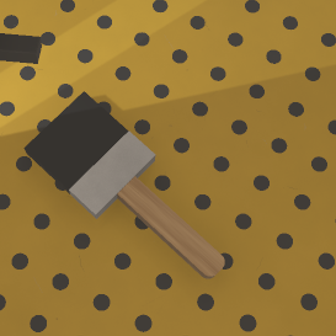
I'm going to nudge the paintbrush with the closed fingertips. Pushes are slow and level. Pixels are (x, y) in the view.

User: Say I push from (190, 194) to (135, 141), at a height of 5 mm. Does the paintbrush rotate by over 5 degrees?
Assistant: Yes
